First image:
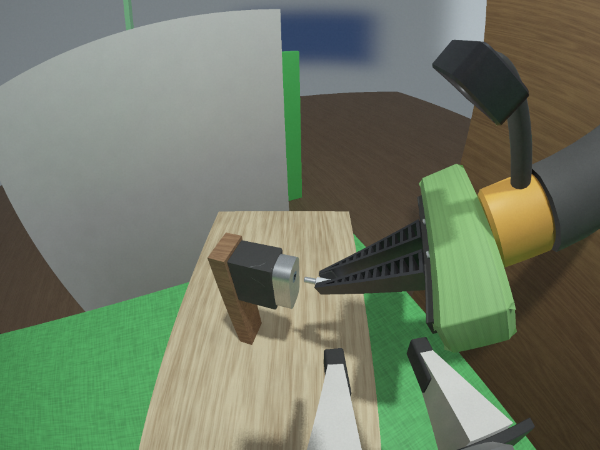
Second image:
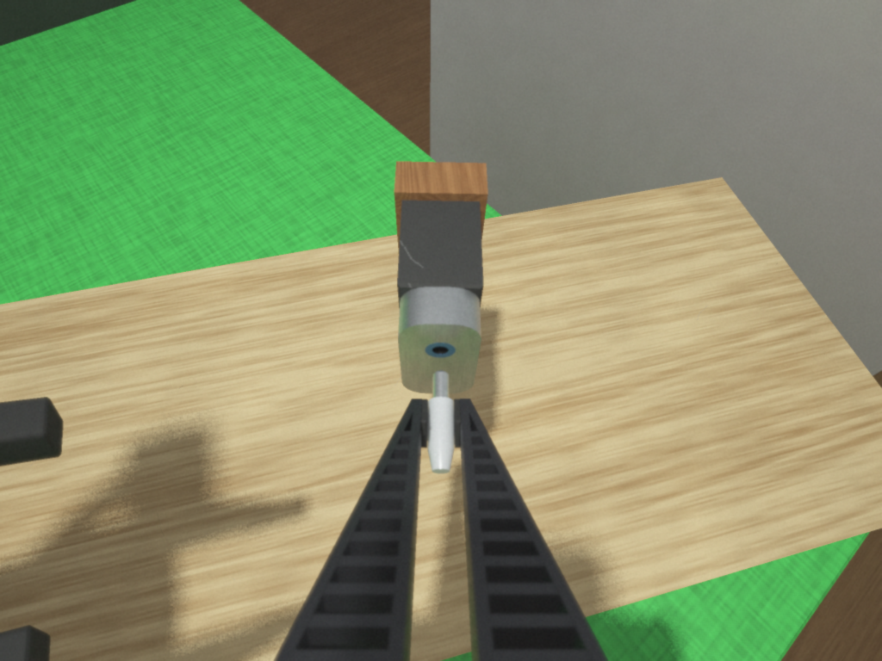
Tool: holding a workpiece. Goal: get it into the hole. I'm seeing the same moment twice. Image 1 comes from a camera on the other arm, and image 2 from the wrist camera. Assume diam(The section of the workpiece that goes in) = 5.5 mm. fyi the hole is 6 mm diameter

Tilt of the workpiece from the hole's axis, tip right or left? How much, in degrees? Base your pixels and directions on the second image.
left, 0.2 deg
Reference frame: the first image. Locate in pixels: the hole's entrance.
(294, 276)
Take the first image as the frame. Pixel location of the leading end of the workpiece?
(304, 279)
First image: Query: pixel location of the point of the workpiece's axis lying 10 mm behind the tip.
(315, 281)
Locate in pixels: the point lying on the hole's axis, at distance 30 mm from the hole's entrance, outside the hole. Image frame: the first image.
(327, 283)
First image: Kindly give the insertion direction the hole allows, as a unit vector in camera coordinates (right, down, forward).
[-0.96, -0.16, 0.23]
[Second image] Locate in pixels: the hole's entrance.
(440, 350)
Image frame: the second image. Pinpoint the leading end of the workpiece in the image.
(440, 373)
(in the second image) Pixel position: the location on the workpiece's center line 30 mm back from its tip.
(440, 457)
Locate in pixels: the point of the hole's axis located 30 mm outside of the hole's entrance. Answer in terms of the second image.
(439, 430)
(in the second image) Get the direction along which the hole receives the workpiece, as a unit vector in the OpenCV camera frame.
[0.00, -0.85, 0.52]
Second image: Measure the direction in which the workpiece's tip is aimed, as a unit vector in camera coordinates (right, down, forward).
[0.00, -0.85, 0.52]
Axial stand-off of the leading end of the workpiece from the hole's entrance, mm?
9 mm
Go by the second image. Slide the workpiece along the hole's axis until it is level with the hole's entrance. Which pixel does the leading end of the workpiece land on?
(441, 351)
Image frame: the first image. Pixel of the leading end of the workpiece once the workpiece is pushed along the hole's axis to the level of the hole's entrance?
(294, 277)
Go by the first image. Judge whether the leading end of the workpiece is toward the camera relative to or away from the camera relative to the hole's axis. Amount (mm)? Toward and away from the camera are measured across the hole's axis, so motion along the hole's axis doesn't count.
away, 1 mm
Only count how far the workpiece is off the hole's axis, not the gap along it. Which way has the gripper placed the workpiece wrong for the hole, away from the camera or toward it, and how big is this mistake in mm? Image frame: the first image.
Away from the camera, 1 mm.
